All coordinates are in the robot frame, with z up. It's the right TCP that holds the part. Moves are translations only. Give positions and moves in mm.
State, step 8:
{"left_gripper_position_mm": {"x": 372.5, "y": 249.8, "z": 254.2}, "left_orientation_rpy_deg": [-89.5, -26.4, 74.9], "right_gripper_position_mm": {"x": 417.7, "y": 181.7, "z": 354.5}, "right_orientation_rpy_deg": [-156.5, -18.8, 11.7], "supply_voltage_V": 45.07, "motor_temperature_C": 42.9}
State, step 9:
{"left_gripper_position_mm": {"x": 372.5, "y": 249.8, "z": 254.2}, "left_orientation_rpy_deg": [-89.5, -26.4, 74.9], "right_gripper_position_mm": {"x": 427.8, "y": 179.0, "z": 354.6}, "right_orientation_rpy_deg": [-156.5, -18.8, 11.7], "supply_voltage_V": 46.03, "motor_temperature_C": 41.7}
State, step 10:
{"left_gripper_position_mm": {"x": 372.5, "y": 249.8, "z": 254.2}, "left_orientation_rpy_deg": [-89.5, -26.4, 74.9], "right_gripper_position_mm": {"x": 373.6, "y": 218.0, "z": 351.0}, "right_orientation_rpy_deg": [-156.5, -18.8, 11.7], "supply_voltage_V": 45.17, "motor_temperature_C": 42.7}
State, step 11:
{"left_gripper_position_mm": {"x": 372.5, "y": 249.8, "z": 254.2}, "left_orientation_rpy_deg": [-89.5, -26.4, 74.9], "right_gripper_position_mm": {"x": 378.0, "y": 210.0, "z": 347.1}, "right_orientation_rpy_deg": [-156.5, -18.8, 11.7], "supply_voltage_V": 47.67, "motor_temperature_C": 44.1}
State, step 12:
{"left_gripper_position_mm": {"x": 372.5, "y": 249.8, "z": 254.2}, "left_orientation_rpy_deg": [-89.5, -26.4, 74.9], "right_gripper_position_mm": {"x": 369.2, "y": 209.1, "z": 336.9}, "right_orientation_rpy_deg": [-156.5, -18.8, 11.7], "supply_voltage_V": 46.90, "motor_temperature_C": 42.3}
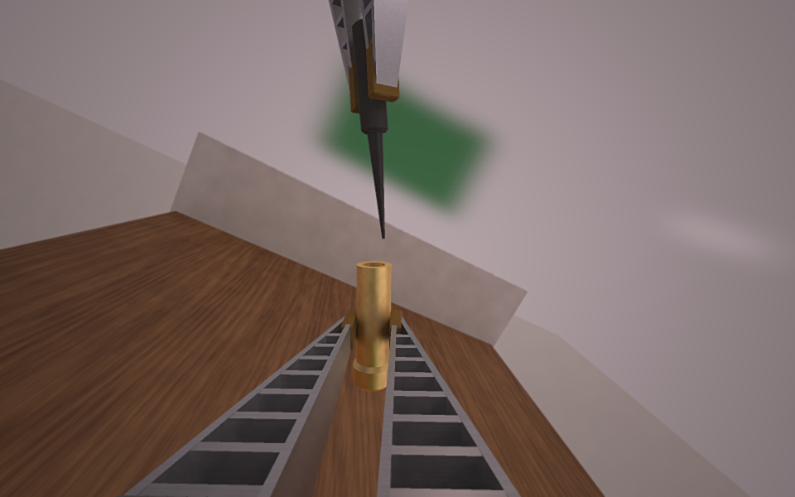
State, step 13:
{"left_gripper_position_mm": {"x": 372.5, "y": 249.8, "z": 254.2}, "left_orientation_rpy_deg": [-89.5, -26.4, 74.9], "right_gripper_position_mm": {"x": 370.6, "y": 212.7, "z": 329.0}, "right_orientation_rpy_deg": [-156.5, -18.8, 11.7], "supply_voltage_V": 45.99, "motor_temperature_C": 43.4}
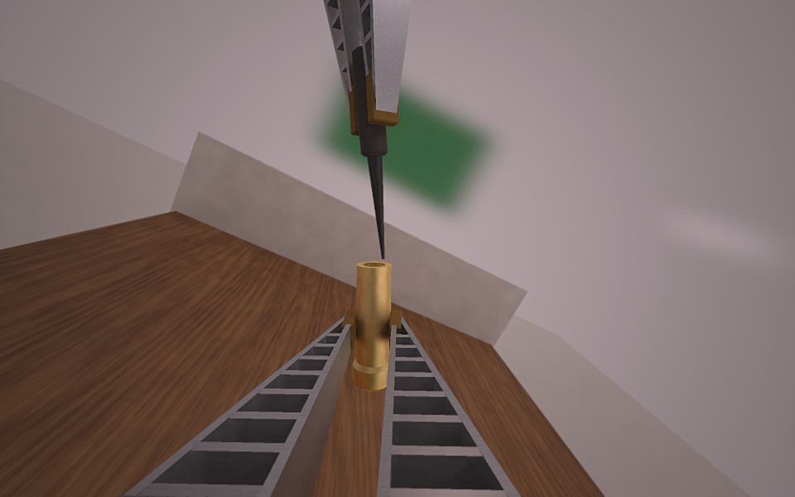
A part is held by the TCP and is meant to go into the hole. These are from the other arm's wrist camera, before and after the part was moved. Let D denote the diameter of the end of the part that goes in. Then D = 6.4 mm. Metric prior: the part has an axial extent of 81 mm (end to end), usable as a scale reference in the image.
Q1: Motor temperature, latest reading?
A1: 43.4 C
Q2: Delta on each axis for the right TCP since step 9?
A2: {"x": -57.2, "y": 33.7, "z": -25.6}
